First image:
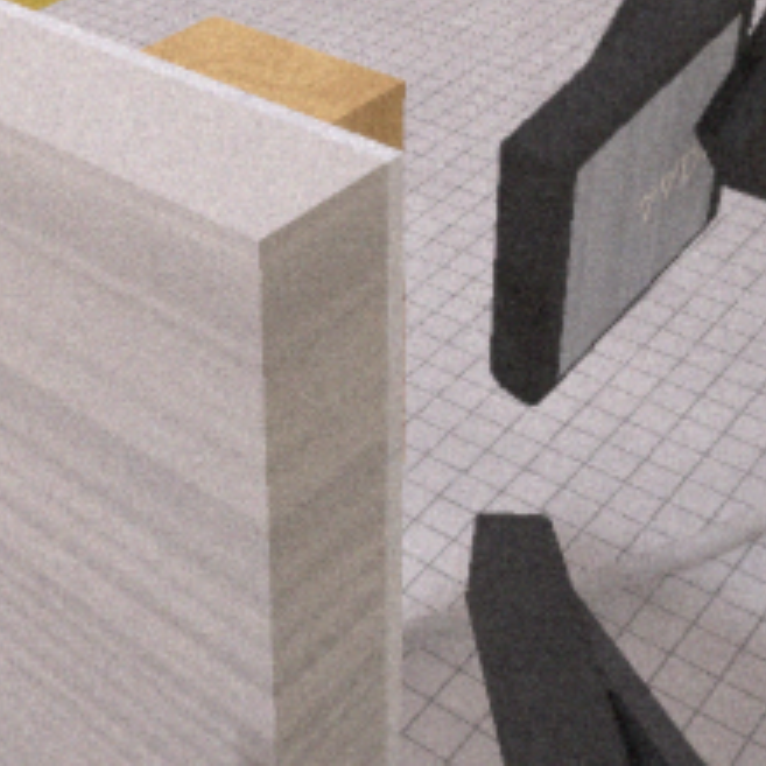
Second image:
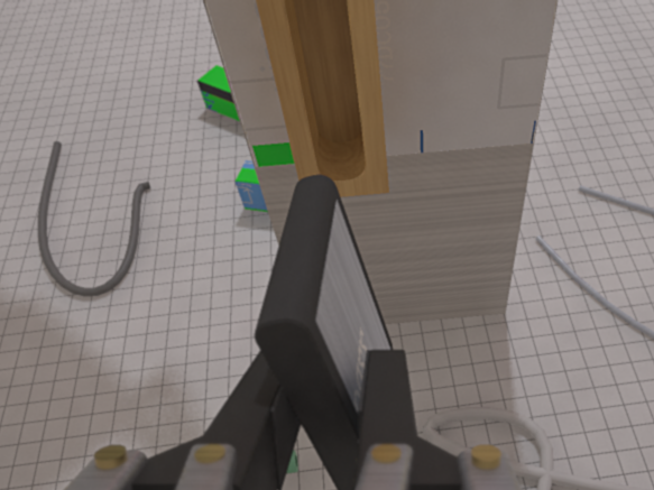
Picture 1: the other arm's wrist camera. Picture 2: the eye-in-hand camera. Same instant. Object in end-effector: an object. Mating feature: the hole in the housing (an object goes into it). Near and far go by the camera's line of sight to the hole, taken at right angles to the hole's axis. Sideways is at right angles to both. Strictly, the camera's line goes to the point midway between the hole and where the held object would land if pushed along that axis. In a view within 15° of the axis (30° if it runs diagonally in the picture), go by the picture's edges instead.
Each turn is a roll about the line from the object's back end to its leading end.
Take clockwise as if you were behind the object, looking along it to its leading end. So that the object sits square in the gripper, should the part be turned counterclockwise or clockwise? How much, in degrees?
clockwise, 14°

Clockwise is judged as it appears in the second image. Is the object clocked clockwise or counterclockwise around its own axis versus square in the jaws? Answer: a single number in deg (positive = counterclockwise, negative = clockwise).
14

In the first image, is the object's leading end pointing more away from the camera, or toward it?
toward

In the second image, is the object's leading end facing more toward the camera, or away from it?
away

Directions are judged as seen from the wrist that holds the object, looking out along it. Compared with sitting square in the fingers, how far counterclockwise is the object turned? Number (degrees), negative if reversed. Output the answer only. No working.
14
